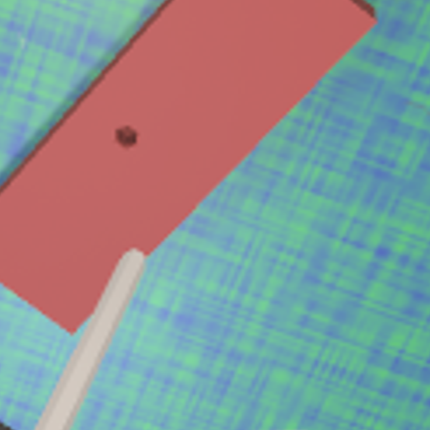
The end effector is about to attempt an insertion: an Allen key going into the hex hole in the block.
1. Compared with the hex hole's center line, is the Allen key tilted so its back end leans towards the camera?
Yes
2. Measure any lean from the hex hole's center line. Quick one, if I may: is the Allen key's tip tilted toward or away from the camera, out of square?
Away
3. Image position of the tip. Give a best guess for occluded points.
(135, 259)
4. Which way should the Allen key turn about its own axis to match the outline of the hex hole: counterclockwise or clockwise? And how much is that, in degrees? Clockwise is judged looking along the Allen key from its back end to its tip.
Hard to tell from this view: somewhere between 17.0° clockwise and 28.0° counterclockwise. I'd look again from closer, or from another side.
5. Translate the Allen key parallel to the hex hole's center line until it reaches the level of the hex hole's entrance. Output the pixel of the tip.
(164, 97)
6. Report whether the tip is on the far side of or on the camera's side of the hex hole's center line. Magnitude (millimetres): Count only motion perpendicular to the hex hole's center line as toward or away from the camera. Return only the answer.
Camera's side, 7.9 mm
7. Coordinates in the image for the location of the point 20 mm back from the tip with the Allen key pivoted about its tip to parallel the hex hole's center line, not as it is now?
(117, 356)
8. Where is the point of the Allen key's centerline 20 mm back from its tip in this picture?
(96, 339)
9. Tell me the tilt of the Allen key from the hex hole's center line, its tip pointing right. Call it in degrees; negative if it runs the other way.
+7.6
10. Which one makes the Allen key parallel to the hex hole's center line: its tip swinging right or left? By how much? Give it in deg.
Left, 7.6°
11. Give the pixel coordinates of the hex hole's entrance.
(126, 137)
